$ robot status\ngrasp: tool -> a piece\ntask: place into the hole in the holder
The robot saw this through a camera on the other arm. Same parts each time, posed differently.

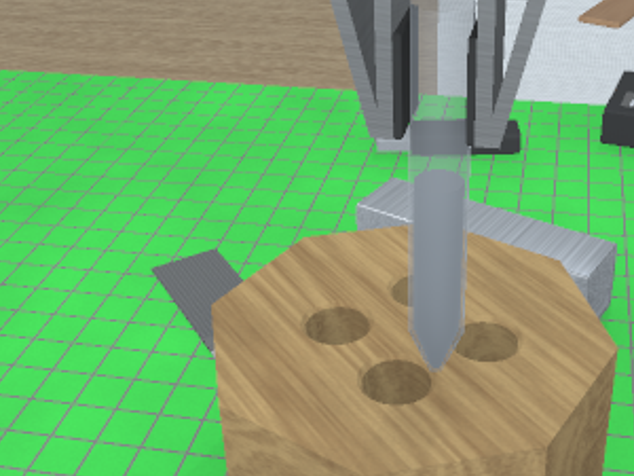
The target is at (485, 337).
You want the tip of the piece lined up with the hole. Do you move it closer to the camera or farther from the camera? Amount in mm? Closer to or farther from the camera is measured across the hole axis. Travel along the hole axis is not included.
farther, 12.2 mm

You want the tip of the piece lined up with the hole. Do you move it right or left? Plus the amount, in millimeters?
right, 9.4 mm

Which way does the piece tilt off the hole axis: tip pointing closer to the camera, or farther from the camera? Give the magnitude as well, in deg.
closer, 1°

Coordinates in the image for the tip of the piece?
(435, 367)

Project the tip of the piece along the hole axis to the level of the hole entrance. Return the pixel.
(435, 375)

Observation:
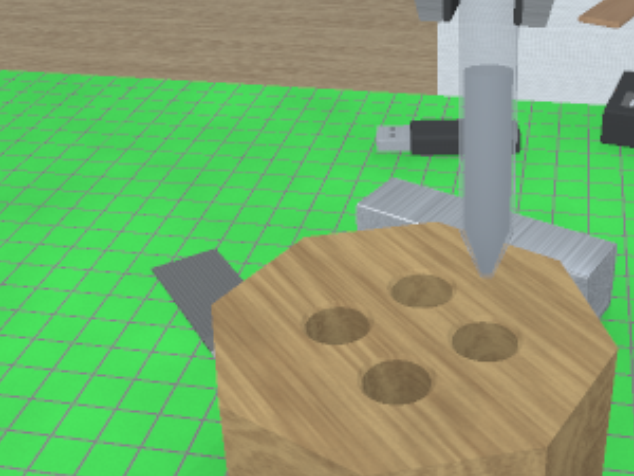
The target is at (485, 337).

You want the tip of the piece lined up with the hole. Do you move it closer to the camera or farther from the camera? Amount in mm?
farther, 1.6 mm

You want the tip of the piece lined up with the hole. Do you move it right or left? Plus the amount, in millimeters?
right, 0.3 mm

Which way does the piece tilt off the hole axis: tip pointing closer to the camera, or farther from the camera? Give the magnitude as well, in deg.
closer, 9°

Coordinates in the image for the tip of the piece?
(486, 275)

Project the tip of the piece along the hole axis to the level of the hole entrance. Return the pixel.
(483, 342)

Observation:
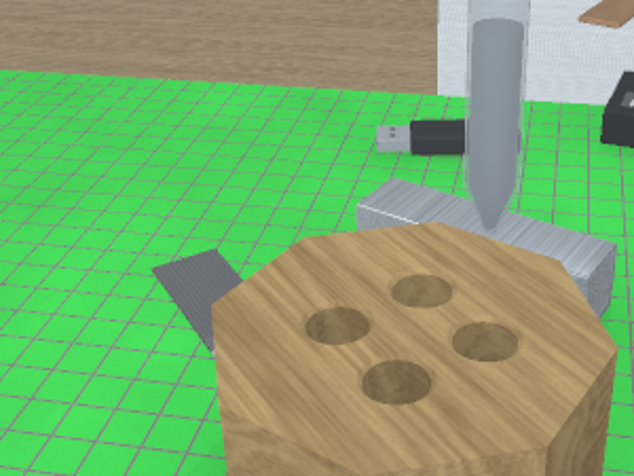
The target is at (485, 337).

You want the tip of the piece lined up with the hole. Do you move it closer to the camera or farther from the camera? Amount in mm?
0.0 mm

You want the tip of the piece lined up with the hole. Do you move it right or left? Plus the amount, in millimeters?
0.0 mm

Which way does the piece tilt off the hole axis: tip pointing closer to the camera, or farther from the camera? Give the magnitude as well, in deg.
0°

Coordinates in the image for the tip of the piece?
(489, 230)

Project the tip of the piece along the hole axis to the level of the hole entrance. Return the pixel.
(485, 337)

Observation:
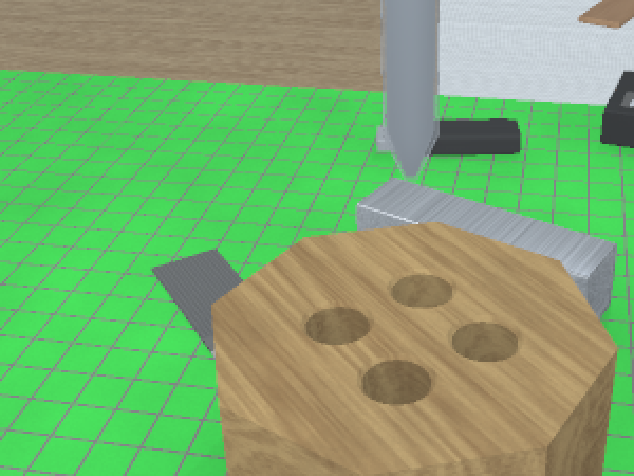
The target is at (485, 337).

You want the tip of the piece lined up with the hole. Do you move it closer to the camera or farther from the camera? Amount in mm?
closer, 4.4 mm

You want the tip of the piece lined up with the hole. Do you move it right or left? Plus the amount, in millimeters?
right, 14.8 mm

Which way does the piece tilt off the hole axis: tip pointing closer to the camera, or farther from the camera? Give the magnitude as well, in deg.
0°

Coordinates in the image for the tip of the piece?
(410, 178)

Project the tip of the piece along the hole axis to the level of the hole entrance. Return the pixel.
(411, 322)

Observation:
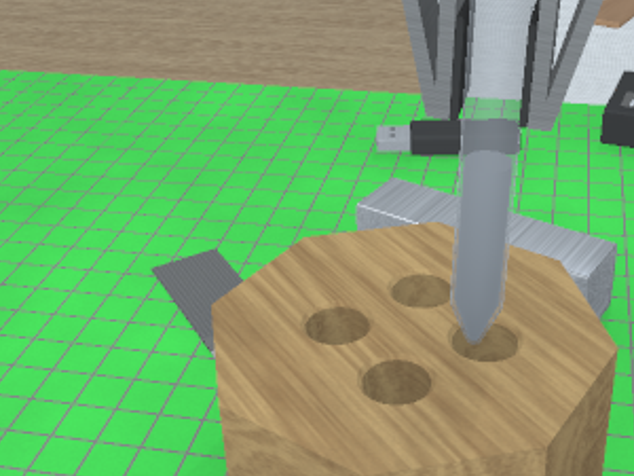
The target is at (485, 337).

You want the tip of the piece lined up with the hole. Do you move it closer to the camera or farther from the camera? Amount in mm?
farther, 2.6 mm

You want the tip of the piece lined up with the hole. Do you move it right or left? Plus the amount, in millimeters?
right, 2.3 mm

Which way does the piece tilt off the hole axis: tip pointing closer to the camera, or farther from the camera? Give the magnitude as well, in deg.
0°

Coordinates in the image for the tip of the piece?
(473, 340)

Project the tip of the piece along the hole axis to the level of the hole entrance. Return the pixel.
(473, 345)

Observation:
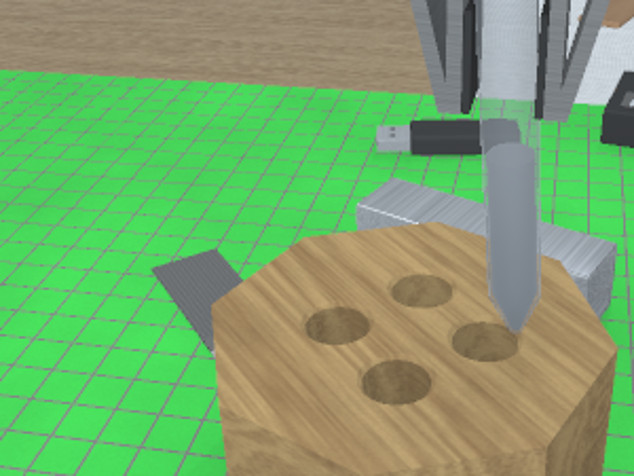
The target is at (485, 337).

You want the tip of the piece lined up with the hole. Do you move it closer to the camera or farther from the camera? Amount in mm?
0.0 mm

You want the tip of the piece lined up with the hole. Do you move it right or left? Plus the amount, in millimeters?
left, 5.9 mm

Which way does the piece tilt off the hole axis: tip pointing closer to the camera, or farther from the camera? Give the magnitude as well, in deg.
farther, 3°

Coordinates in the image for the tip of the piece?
(515, 329)

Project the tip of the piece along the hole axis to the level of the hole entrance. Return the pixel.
(515, 340)

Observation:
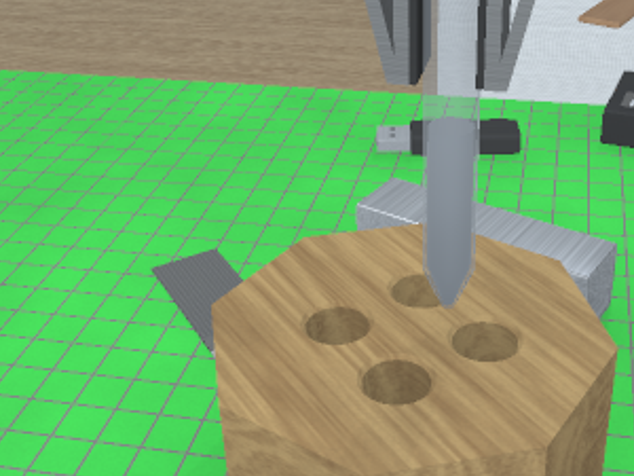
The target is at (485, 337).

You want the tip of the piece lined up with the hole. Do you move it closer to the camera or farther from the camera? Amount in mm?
closer, 4.3 mm

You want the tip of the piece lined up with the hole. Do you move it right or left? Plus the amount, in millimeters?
right, 7.6 mm

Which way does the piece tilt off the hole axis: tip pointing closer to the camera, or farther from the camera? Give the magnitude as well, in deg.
0°

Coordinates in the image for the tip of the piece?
(447, 305)

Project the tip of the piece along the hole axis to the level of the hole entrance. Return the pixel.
(447, 322)

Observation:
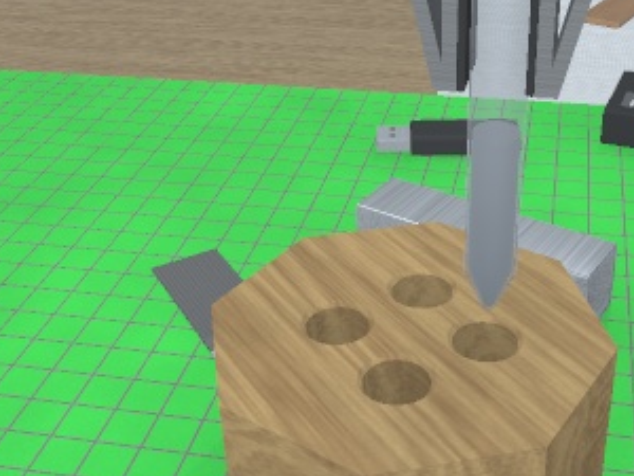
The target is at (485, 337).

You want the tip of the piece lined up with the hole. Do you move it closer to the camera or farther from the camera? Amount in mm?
closer, 3.7 mm

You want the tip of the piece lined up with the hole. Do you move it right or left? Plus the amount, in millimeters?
left, 0.4 mm

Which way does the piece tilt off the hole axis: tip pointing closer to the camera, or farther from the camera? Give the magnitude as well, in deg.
farther, 4°

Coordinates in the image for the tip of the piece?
(488, 306)

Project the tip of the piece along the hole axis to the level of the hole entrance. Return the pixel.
(487, 326)
